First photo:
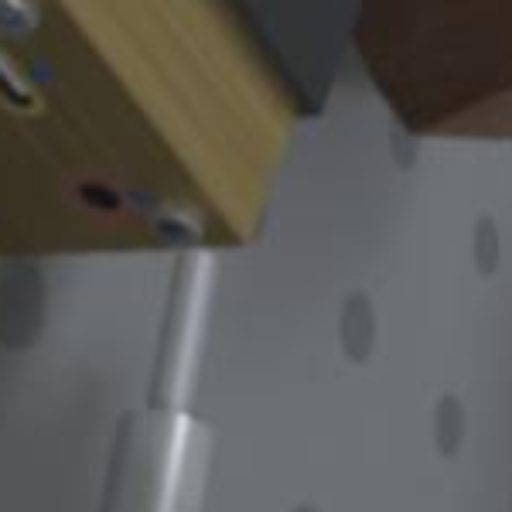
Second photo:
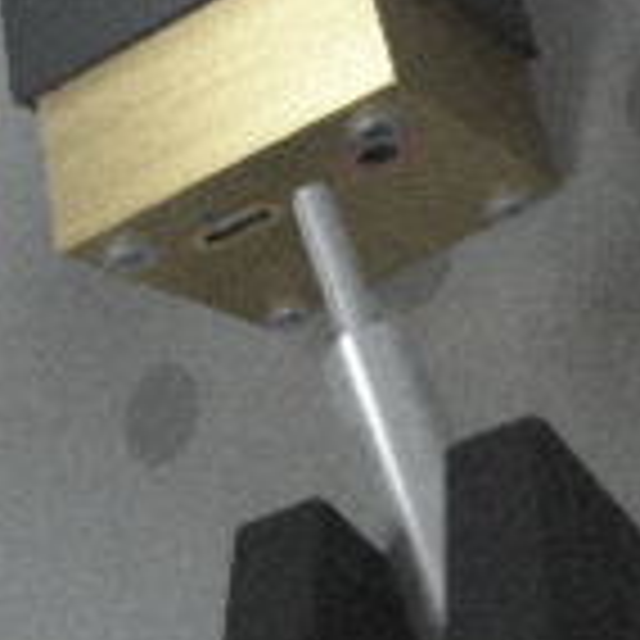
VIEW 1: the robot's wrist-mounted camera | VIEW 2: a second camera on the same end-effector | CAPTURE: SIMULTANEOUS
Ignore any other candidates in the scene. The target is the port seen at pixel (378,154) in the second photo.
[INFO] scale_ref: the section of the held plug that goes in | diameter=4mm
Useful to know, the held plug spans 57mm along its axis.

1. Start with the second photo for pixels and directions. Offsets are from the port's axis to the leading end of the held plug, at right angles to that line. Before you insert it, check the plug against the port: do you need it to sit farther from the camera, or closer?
Farther
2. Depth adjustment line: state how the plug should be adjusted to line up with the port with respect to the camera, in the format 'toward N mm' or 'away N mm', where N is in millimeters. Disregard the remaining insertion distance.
away 14 mm
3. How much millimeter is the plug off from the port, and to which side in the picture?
8 mm to the left
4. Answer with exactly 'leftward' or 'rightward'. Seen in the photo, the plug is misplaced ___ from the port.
leftward
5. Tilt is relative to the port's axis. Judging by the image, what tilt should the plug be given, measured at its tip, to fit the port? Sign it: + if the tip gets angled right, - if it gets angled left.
6°
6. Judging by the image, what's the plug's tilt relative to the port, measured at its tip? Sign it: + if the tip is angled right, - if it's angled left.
-6°
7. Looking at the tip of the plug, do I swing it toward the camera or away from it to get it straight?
Toward
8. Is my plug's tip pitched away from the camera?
Yes.
